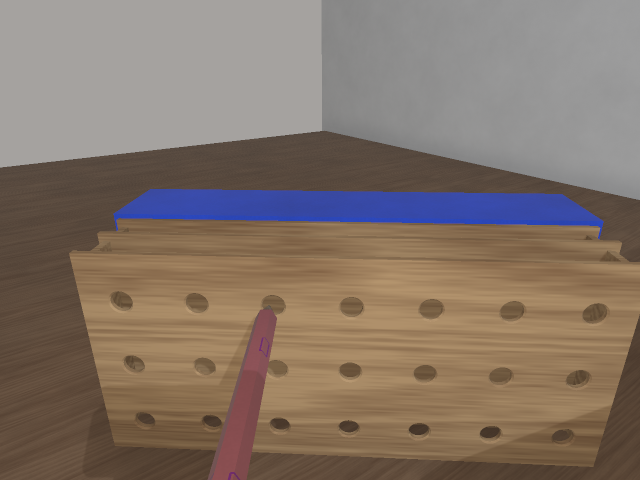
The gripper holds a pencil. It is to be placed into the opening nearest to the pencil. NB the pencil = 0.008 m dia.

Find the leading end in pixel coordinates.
(269, 306)

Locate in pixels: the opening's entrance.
(273, 306)

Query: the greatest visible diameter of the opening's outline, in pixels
22

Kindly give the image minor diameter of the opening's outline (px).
19

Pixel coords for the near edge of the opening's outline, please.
(276, 297)

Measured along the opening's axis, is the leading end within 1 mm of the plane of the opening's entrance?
yes

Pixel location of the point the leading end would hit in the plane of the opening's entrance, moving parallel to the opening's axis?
(269, 305)

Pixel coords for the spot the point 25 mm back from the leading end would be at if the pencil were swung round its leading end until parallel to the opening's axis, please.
(256, 345)

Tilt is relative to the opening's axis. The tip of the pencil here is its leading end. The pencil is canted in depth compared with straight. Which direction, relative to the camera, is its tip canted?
Away from the camera

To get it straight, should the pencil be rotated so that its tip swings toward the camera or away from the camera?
Toward the camera

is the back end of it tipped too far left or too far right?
right

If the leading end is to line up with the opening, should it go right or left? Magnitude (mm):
1.5 mm right

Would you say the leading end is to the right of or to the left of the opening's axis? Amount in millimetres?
1.5 mm left
